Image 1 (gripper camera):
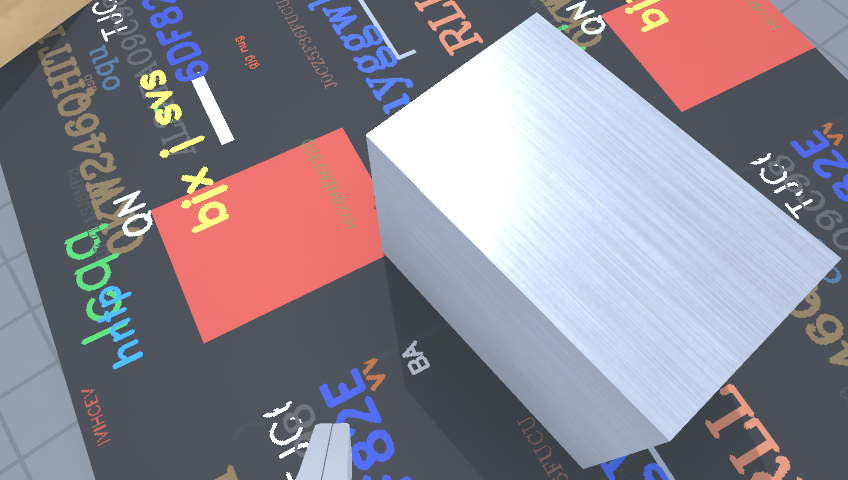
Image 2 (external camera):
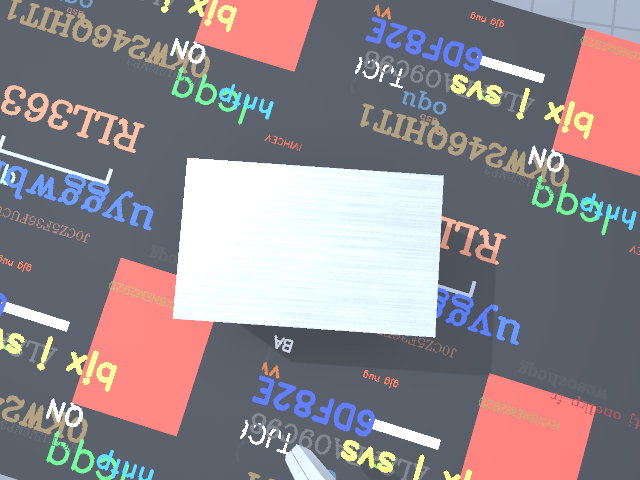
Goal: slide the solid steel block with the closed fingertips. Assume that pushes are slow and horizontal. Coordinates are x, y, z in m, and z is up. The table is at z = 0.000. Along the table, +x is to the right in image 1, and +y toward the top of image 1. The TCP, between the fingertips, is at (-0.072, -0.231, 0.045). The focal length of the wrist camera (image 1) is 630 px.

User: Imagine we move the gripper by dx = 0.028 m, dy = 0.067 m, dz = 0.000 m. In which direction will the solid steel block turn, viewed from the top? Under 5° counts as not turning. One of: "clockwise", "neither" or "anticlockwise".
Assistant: clockwise
